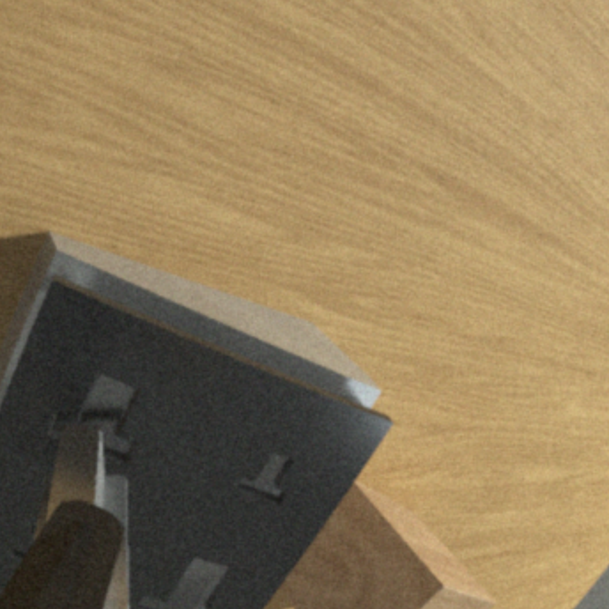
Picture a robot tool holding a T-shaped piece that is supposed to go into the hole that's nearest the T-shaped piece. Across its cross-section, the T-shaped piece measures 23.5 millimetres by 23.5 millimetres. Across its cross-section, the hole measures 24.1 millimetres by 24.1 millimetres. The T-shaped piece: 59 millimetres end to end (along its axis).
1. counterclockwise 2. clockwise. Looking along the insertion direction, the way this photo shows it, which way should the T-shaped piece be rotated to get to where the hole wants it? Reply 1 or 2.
2

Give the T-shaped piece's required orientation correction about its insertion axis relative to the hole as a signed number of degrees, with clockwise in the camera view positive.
25°

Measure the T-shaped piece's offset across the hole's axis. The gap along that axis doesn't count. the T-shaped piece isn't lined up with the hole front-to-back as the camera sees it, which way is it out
back, away from the camera

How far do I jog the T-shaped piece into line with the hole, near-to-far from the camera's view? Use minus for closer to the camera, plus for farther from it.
-9 mm

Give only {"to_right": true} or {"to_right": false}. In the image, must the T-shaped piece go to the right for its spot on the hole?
{"to_right": true}

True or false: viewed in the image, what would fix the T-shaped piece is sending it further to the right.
True
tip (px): [84, 460]
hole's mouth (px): [102, 416]
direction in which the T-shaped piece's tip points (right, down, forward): [-0.17, -0.35, 0.92]
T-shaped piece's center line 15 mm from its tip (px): [81, 492]
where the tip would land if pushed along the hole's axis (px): [86, 440]
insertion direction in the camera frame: [-0.19, -0.33, 0.92]
